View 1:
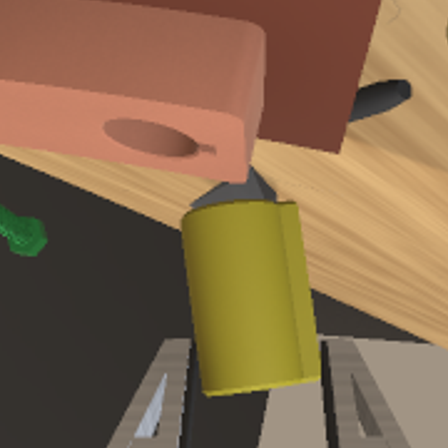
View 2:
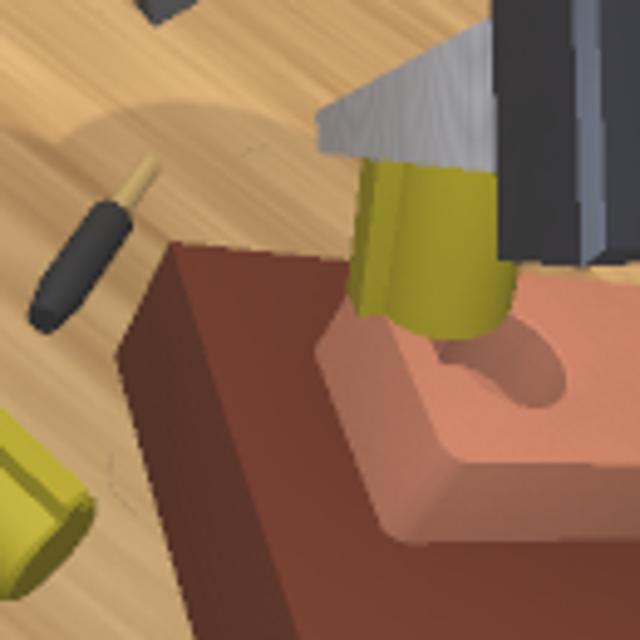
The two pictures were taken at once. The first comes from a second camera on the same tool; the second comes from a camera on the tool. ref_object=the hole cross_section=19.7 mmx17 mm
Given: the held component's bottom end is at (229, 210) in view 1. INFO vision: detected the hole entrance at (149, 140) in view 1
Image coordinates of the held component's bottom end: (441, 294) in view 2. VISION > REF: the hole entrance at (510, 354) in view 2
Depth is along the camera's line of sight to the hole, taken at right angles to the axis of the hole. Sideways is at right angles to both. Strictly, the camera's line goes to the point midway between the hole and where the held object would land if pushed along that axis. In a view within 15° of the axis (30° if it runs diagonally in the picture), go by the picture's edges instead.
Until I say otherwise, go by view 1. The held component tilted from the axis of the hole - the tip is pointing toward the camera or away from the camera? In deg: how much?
toward, 1°
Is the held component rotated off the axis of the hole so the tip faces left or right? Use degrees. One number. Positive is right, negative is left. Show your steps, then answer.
Tip at (229, 210)
20 mm back along its center line: (246, 330)
If it were straight, that would be at (204, 328)
The difference has a component of 42.1 px right
At about 6.16 px/mm, that's 42.1 / 6.16 = 6.8 mm
Its rear end leans asin(6.8 / 20) = 20° that way, so its tip points left
Answer: -20
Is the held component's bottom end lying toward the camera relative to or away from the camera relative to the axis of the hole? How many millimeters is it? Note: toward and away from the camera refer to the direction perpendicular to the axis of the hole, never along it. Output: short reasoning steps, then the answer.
View 1: tip at (229, 210), hole at (149, 140)
View 2: tip at (441, 294), hole at (510, 354)
Let g be the gap along the axis, d the offset away from view 1's camera, and s the offset to the right in view 1
s ≈ 15.9 mm
In view 1 it looks 8.0 mm out along the axis: 0.94 g + 0.33 d - 0.02 s = 8.0
In view 2 it looks -10.7 mm across the axis (right is positive): -0.61 d - 0.79 s = -10.7
Solving: g = 9.9 mm, d = -3.1 mm
Answer: toward, 3.1 mm
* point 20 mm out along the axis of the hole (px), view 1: (122, 251)
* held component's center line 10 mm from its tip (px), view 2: (452, 230)
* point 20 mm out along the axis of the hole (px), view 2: (589, 244)
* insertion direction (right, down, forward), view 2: [-0.44, 0.72, 0.54]
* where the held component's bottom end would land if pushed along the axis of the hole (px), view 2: (404, 350)
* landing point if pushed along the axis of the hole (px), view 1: (242, 155)
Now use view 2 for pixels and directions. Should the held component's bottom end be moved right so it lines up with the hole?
yes
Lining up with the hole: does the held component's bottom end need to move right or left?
right
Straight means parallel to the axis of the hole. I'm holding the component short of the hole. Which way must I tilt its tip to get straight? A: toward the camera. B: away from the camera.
A
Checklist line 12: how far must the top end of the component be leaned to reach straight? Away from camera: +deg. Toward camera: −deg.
11°
